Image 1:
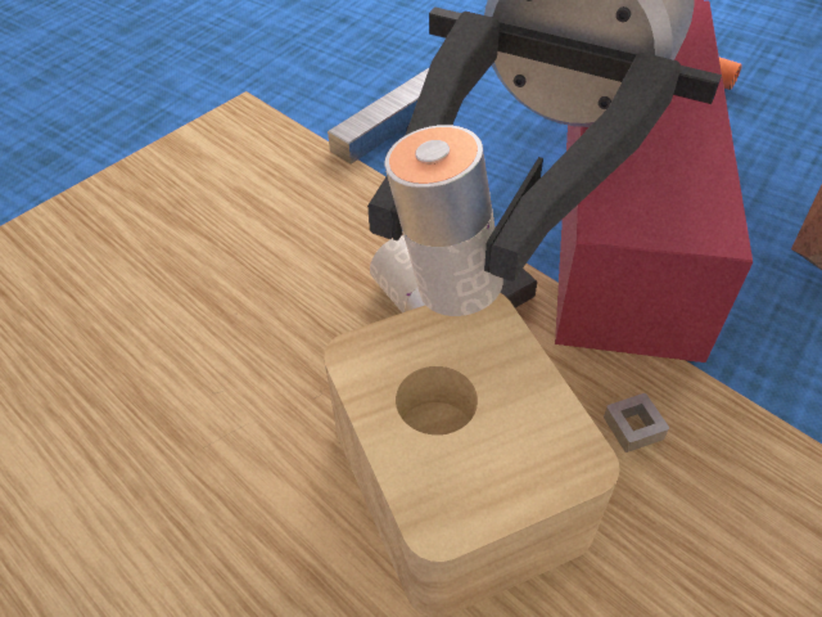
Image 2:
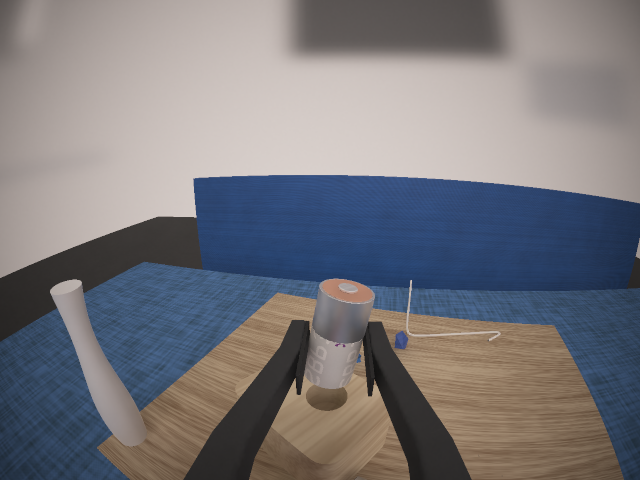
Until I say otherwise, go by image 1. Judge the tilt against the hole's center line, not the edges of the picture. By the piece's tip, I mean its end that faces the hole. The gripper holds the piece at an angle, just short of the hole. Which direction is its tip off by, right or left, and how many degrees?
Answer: Right, 10 degrees

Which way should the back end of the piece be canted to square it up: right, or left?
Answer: It should be canted right.

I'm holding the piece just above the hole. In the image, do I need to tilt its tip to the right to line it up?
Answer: No

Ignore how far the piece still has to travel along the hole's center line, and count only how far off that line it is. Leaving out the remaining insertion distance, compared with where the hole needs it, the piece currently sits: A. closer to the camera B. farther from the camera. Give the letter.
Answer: B

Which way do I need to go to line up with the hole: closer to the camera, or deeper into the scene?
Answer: Closer to the camera.

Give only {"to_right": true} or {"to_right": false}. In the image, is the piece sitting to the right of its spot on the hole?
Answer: {"to_right": true}

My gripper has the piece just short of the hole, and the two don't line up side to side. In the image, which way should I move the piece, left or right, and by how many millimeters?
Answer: Left, 6.4 mm
